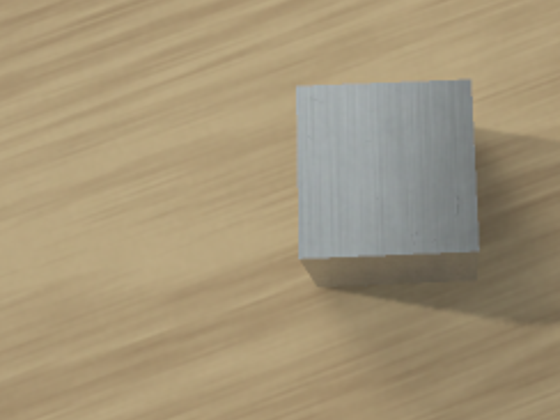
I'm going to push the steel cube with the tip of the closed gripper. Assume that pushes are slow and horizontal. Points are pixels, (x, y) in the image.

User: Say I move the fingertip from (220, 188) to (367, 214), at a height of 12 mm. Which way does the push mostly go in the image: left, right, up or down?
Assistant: right

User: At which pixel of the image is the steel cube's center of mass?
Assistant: (390, 187)

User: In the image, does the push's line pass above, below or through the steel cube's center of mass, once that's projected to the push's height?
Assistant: Below it

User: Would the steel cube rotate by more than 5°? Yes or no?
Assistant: Yes
